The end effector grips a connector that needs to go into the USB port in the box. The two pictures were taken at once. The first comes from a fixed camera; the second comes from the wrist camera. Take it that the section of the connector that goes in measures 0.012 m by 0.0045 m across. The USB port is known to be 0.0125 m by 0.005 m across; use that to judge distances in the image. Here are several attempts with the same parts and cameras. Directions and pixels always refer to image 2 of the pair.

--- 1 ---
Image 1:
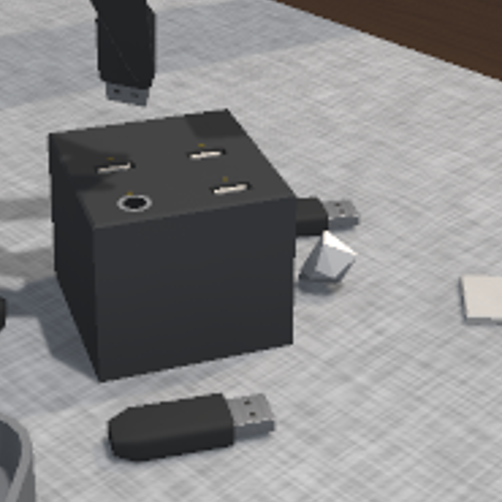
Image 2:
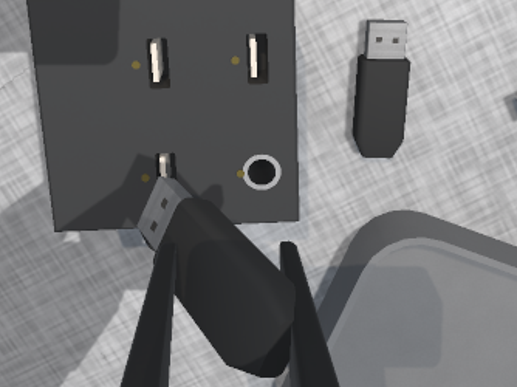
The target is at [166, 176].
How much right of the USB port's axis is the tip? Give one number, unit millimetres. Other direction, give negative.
-1.2

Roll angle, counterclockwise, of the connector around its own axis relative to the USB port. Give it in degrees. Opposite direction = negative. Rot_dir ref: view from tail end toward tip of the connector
-30

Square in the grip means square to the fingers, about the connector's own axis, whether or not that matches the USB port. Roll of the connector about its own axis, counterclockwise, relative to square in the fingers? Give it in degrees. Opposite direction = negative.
-30

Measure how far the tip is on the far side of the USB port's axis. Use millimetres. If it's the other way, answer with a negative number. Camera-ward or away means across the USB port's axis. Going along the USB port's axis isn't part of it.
-4.7

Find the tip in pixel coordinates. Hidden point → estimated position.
[156, 202]

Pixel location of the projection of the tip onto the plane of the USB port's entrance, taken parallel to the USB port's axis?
[165, 158]

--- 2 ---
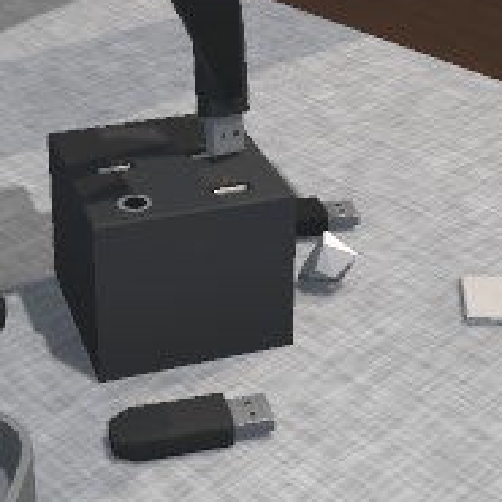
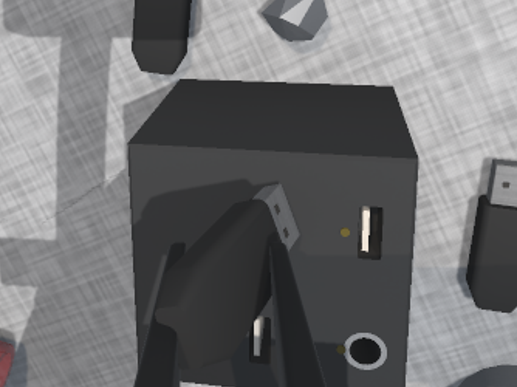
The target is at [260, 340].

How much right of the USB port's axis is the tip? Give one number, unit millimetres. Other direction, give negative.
+0.4

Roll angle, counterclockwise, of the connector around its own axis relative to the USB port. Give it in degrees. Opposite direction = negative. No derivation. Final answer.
+22

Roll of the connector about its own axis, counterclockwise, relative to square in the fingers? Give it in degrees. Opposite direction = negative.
+22

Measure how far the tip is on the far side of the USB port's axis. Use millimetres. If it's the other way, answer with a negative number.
-34.5

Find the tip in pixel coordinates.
[281, 210]

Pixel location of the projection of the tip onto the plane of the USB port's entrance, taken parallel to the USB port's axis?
[282, 206]

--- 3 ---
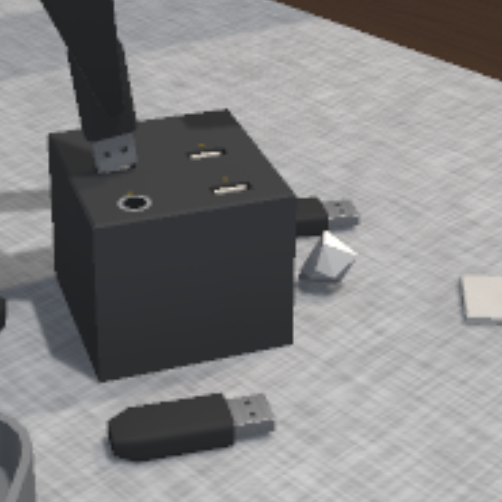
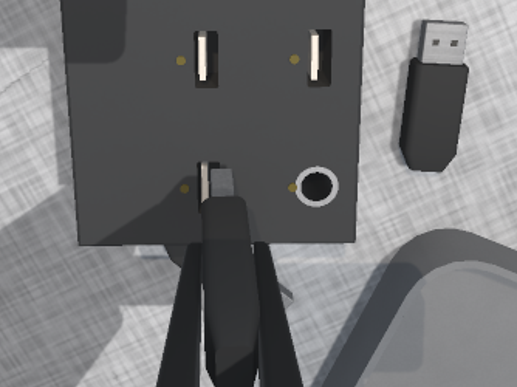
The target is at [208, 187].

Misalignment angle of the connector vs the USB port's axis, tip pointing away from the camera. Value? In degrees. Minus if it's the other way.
-8

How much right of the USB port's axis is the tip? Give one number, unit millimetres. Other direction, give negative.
+2.8

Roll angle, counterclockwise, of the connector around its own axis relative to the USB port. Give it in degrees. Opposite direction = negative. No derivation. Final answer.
0

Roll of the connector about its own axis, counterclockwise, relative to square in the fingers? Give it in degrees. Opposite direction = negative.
0

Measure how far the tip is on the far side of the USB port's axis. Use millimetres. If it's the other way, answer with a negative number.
-0.3

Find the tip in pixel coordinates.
[221, 191]

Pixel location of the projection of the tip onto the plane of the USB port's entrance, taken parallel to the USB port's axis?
[221, 187]
